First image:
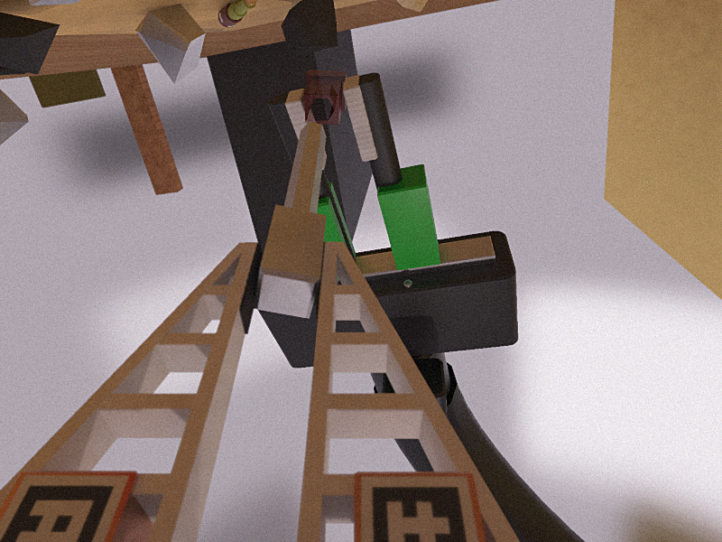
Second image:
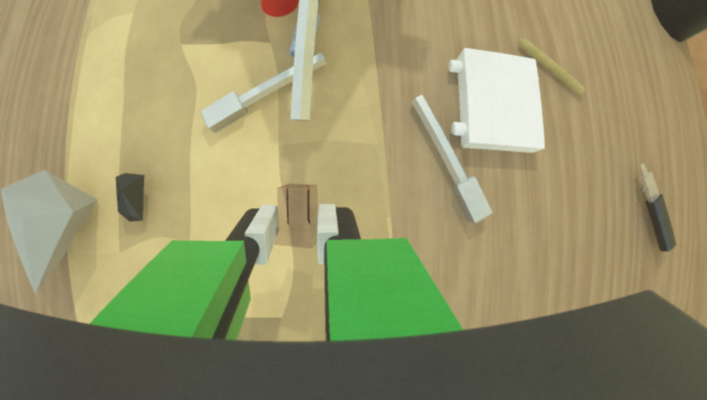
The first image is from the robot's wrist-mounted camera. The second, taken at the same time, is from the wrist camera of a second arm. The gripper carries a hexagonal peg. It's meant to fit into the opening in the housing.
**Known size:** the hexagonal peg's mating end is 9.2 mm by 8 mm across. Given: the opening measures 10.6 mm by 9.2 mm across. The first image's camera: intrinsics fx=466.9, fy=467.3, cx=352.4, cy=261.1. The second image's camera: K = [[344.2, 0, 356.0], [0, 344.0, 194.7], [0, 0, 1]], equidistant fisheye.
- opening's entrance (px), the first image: (321, 109)
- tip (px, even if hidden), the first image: (313, 132)
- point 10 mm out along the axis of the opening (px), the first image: (318, 119)
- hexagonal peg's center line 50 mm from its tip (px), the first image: (300, 210)
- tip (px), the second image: (300, 120)
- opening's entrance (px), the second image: (297, 186)
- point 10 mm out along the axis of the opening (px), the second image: (297, 162)
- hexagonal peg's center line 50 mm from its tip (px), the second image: (308, 8)
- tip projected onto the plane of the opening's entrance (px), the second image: (300, 185)
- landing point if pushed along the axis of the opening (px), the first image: (321, 103)
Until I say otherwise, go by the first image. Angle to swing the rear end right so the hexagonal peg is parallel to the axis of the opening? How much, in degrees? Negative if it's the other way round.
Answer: -2
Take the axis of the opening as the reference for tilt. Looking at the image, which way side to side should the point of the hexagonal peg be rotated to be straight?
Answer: Right
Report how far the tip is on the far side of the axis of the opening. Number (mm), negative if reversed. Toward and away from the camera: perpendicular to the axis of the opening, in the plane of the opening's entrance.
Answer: -2.5
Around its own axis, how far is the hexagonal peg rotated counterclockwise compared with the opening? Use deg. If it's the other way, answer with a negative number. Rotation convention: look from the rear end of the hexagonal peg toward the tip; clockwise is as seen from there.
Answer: -13
